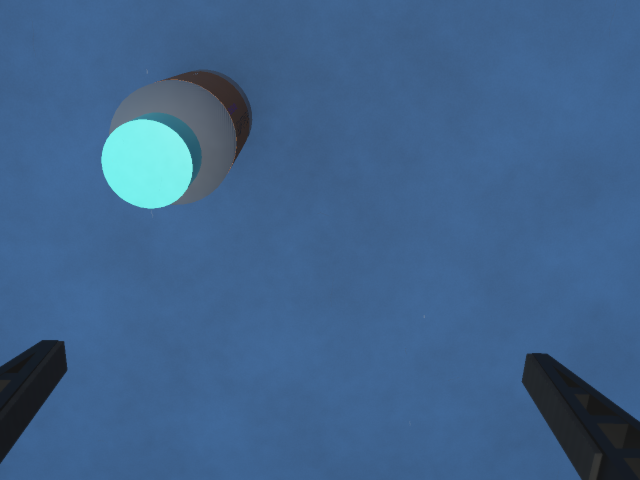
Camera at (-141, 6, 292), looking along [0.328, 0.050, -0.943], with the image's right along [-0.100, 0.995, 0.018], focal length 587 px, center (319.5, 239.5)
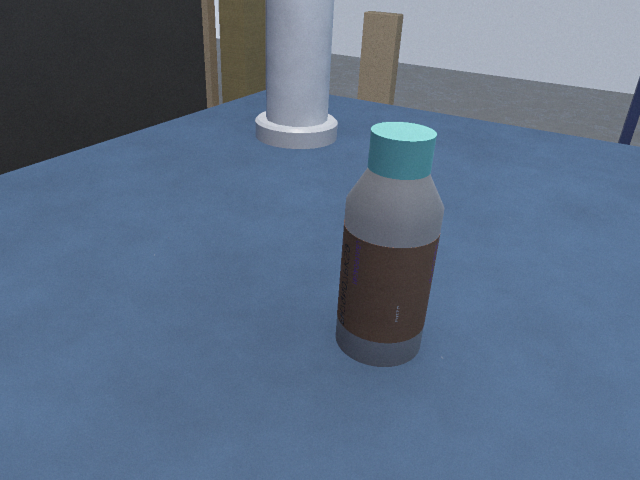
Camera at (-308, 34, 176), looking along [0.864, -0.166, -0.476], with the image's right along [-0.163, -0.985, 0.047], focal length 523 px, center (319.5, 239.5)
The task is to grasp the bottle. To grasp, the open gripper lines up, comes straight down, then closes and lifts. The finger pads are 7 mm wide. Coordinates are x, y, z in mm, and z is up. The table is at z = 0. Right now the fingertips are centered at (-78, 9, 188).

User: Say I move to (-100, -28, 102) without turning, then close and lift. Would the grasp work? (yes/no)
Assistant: yes

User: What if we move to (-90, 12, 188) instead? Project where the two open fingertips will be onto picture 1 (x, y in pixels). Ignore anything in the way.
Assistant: (75, 303) and (547, 317)

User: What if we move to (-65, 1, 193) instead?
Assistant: (15, 426) and (477, 436)
